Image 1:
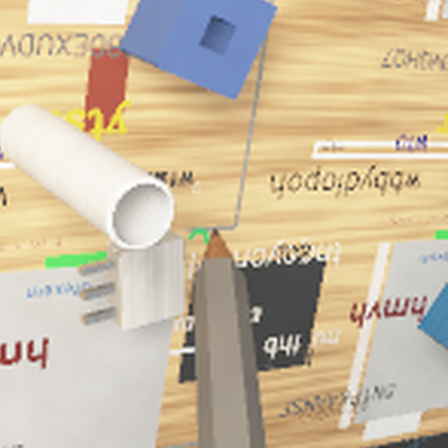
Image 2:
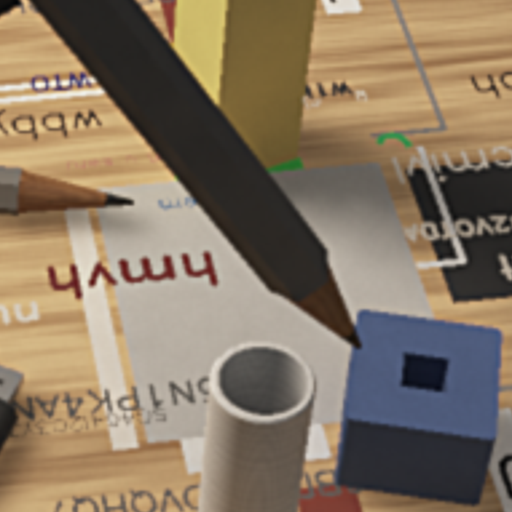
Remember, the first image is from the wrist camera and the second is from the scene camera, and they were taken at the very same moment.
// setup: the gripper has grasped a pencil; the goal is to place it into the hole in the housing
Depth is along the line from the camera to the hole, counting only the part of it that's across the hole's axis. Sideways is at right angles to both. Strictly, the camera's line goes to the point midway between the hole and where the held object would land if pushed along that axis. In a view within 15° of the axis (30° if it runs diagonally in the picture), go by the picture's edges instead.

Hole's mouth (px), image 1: (141, 214)
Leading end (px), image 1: (215, 230)
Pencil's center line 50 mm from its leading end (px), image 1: (223, 338)
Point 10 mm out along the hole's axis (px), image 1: (163, 230)
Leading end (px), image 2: (359, 346)
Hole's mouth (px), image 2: (263, 380)
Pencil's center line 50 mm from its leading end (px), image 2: (231, 186)
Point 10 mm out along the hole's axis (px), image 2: (268, 340)
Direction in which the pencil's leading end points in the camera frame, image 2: [0.46, 0.50, 0.74]
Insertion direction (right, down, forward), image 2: [-0.02, 0.69, 0.72]
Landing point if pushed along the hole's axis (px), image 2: (353, 379)
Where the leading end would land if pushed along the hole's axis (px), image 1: (196, 218)

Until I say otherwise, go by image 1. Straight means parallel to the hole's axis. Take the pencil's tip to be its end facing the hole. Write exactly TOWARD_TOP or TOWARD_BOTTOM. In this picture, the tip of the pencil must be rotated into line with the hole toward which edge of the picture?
TOWARD_BOTTOM

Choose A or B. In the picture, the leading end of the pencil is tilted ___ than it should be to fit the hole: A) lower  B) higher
B

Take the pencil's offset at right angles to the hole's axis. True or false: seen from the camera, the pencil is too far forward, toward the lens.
False

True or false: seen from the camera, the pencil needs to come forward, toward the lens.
True

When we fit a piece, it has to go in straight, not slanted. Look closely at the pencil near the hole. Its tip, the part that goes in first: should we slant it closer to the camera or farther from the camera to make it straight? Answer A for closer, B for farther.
A

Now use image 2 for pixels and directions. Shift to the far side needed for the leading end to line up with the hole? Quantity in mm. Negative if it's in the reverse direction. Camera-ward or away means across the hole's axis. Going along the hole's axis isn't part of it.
-3.2

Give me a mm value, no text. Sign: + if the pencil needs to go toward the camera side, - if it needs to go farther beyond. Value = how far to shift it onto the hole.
3.2
